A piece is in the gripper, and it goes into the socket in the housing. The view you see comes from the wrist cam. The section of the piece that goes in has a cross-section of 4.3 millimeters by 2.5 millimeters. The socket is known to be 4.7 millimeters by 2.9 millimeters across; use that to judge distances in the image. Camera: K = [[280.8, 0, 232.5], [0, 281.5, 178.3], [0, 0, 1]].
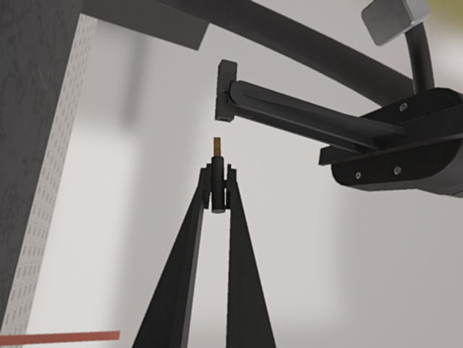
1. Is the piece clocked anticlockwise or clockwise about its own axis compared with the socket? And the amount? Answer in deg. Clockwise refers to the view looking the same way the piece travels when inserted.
Can't tell exactly from this view: somewhere between 16.0° clockwise and 47.0° anticlockwise. A closer look or another angle would help.

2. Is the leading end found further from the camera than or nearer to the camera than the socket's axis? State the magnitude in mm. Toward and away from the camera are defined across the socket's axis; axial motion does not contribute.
0.9 mm nearer

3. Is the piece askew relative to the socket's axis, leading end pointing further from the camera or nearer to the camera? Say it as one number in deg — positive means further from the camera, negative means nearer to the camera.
17.5

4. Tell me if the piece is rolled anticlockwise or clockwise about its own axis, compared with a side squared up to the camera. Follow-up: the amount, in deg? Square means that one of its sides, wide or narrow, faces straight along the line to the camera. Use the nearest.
Can't tell exactly from this view: probably between 19.0° clockwise and 44.0° anticlockwise. I'd look again from closer, or from another side.

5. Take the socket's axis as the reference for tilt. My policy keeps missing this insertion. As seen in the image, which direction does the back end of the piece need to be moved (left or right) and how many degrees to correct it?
Left, 4.3 degrees

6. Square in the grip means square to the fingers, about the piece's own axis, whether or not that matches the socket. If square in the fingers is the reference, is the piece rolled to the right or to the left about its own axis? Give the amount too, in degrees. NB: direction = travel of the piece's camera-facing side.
Can't tell exactly from this view: probably between 39.0° left and 23.0° right. A closer look or another angle would help.

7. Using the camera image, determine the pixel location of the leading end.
[217, 138]

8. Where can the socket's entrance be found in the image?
[224, 119]

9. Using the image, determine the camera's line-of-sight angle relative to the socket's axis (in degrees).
72.0

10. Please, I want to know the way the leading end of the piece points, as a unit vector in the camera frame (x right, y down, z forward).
[-0.04, -0.92, 0.40]

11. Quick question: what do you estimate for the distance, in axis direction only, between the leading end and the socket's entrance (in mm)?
11.5

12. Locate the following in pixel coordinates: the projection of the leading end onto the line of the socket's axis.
[223, 138]

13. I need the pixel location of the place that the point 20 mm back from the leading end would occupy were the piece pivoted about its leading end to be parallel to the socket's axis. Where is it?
[214, 172]

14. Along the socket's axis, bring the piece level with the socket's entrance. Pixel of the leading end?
[218, 118]
